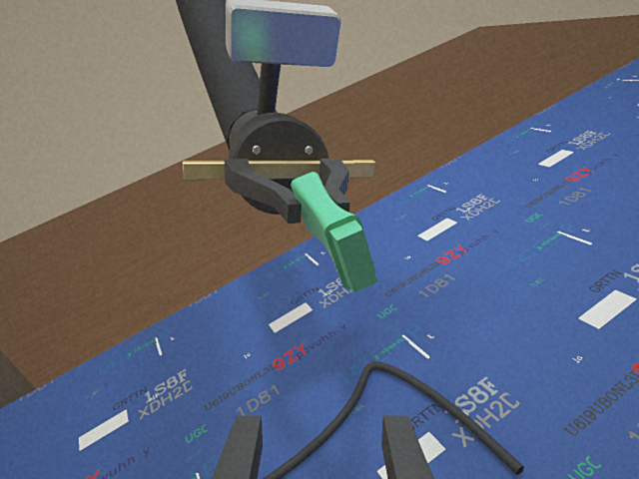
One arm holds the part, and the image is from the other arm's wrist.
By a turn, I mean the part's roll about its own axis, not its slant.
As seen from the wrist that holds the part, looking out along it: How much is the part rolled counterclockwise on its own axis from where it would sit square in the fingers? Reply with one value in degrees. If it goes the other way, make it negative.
-21.7

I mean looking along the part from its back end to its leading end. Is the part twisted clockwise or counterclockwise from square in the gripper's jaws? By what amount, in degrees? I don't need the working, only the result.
21.7° clockwise

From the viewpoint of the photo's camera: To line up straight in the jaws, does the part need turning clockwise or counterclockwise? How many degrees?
21.7° clockwise
